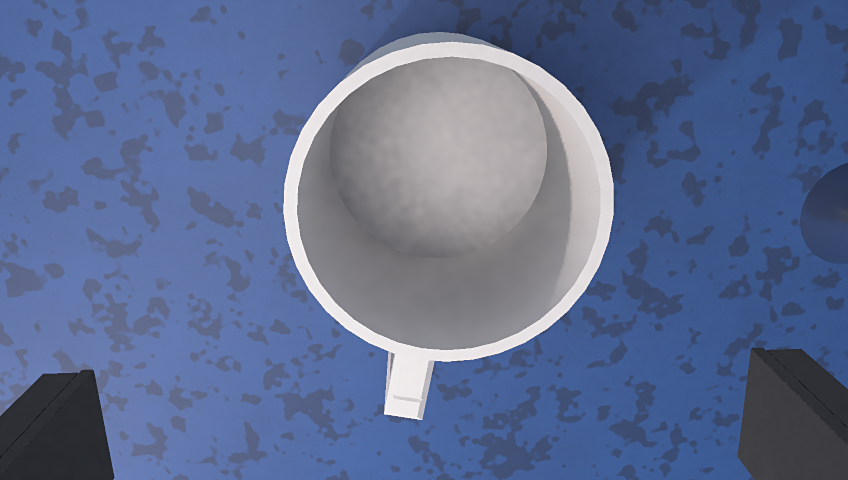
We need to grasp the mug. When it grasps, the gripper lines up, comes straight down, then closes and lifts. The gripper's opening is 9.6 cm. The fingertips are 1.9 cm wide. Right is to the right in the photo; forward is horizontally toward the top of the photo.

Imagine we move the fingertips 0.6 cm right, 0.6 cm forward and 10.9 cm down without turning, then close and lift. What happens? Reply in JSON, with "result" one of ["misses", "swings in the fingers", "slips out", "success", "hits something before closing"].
{"result": "success"}

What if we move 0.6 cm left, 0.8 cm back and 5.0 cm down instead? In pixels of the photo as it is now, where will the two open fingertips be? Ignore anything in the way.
(173, 330) and (609, 316)
